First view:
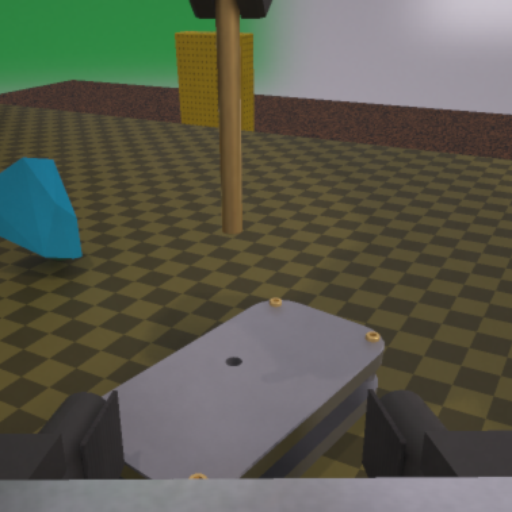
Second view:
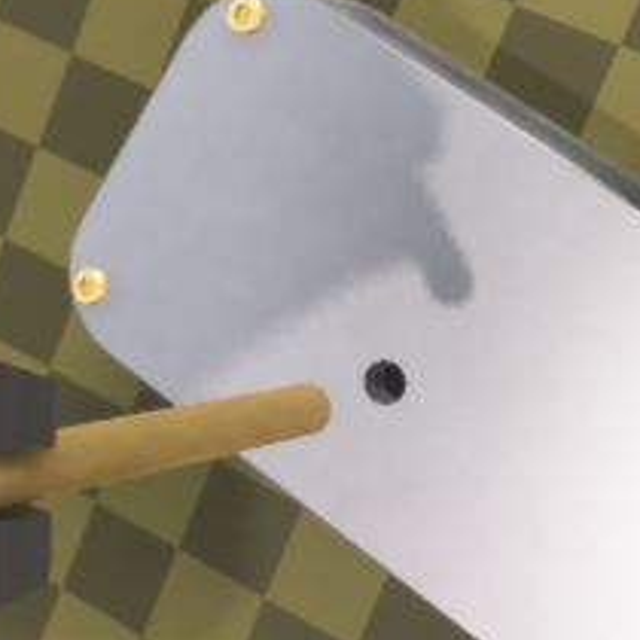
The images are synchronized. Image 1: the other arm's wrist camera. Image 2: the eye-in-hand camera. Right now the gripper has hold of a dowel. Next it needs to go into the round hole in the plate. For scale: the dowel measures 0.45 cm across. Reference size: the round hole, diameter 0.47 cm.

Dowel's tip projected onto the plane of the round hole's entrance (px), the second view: (457, 370)
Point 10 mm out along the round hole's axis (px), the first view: (232, 330)
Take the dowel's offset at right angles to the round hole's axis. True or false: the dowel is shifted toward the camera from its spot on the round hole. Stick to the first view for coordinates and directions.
True
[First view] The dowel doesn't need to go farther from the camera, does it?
Yes, it does.
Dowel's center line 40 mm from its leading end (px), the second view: (28, 468)
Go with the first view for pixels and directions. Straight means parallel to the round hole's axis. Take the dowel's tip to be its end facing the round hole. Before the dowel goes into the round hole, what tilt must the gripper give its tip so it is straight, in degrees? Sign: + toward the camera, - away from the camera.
-6°
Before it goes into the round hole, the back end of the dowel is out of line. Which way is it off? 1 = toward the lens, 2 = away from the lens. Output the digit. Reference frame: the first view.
2
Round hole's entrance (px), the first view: (233, 361)
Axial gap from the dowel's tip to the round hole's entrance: 39.5 mm
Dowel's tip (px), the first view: (232, 232)
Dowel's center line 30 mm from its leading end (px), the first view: (228, 74)
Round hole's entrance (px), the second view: (384, 382)
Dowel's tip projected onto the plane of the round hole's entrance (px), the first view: (236, 378)
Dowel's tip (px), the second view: (309, 408)
